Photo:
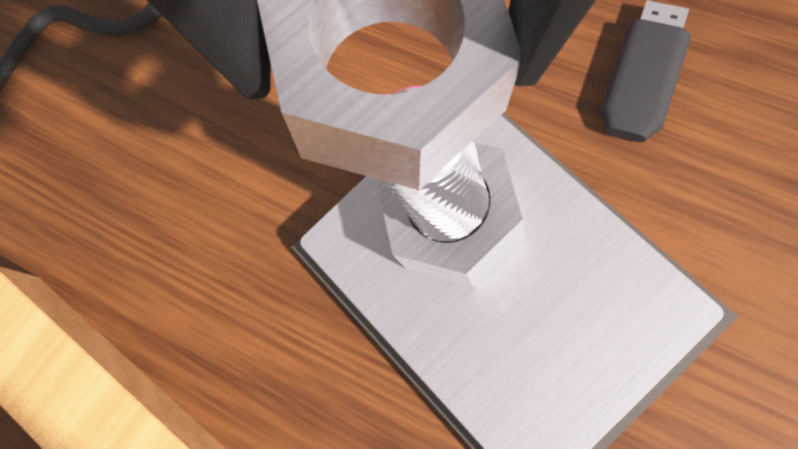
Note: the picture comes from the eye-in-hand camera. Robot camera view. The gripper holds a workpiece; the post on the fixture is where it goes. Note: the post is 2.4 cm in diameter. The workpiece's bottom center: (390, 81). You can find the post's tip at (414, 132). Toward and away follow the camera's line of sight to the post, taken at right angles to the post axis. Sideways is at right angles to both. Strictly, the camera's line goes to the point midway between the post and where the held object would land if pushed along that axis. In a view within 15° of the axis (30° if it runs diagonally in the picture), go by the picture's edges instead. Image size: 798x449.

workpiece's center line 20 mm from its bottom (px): (386, 24)
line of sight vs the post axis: 25.5°
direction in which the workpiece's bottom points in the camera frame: [0.01, 0.26, 0.97]
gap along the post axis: 25 mm
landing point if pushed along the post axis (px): (414, 132)
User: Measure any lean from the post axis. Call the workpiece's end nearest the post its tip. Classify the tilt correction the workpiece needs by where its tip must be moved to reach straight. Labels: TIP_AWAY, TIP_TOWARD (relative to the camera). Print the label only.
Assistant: TIP_TOWARD
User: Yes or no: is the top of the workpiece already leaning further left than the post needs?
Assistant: no
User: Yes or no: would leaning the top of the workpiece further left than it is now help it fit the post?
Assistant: yes
